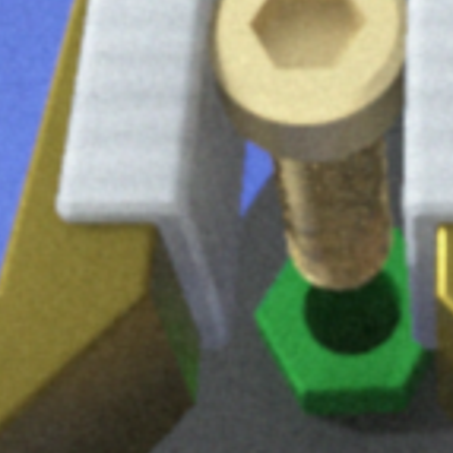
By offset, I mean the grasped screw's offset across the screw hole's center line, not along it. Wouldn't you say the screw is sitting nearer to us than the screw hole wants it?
Yes

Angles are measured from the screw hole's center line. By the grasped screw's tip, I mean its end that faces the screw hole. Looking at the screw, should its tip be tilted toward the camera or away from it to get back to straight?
toward
